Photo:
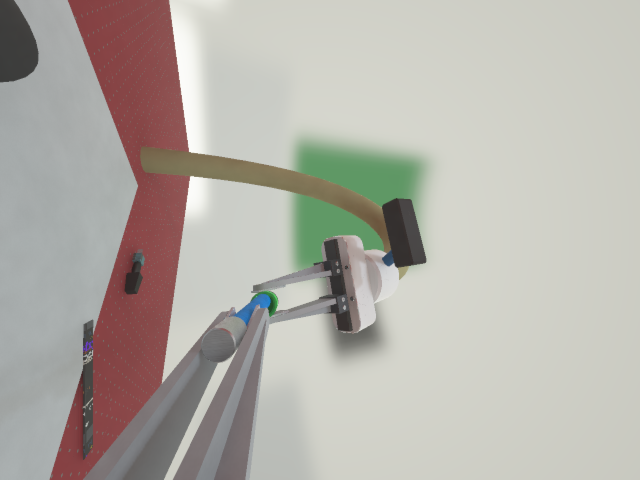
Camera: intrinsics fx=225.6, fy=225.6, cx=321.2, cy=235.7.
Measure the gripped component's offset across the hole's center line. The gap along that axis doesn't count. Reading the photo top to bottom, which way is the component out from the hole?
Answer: Toward the top
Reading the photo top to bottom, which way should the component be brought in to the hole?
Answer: Toward the bottom
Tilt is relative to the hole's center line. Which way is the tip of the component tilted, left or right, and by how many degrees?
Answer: Right, 8 degrees
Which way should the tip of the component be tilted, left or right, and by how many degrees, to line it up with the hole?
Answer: Left, 8 degrees
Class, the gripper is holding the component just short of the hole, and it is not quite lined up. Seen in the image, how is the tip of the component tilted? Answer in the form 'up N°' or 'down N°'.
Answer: up 10°
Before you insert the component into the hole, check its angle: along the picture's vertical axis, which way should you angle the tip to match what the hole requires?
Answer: Down
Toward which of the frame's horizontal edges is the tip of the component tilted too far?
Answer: Toward the top edge
